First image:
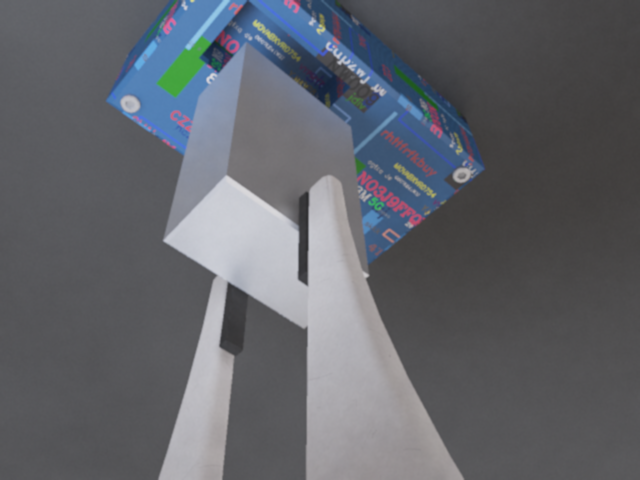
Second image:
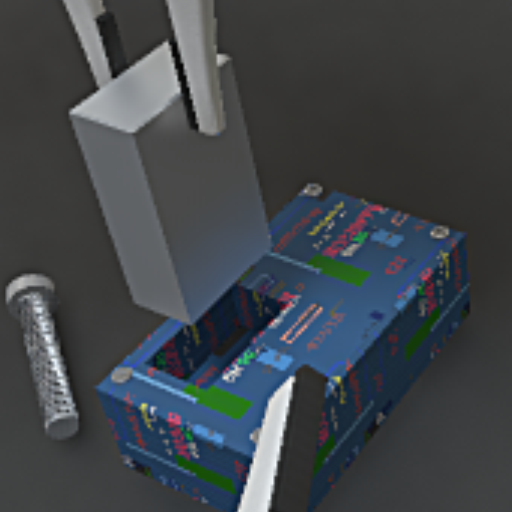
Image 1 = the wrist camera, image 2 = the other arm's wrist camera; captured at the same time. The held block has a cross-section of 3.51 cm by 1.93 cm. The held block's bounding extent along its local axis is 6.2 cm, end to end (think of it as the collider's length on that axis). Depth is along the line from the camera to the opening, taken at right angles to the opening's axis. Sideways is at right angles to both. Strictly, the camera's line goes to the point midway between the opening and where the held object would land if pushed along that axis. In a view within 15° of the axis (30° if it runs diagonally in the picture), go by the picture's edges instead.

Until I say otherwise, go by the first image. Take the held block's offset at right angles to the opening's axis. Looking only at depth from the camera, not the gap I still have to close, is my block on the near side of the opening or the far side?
It's on the far side.
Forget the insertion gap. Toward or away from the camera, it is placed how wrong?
Too far away from the camera
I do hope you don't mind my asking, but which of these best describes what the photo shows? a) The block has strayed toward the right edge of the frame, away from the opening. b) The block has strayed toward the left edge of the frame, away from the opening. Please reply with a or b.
a
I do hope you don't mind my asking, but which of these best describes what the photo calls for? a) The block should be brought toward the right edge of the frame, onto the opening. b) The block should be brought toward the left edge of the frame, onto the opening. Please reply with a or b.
b
